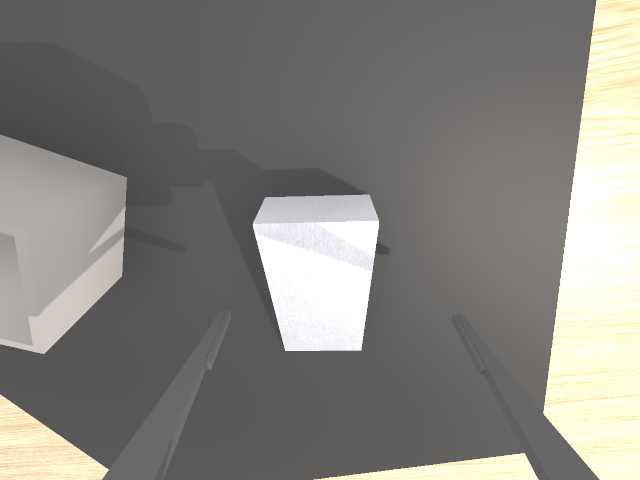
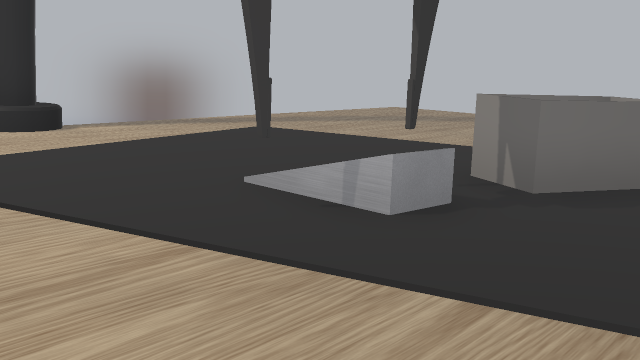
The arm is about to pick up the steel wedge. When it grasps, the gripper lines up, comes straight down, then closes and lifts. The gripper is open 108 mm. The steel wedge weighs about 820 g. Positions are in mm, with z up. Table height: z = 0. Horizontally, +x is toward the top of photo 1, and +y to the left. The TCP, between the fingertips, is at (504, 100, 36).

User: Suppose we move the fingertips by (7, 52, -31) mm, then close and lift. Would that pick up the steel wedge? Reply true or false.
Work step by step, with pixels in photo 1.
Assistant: Open fingertips: (154, 265) and (342, 267)
Their height above the table: 5 mm
Way in: a finger hits the steel wedge at (345, 282).
Answer: false
